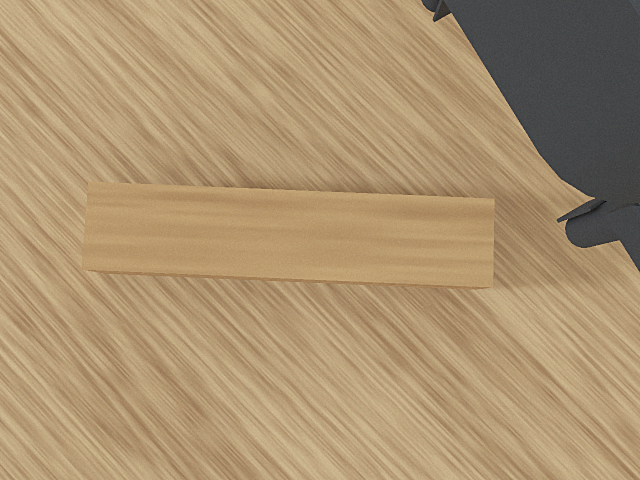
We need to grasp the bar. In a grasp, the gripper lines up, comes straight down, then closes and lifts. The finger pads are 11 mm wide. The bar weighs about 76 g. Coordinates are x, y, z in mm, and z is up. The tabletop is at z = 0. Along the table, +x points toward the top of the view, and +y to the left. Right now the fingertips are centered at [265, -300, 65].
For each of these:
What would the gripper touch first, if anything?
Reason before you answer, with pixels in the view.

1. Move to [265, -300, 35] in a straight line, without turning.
Path of the gripper's tip: [509, 110] to [485, 136]
Height above the table: 65 mm to 35 mm
Nothing is in the way.
Answer: Nothing
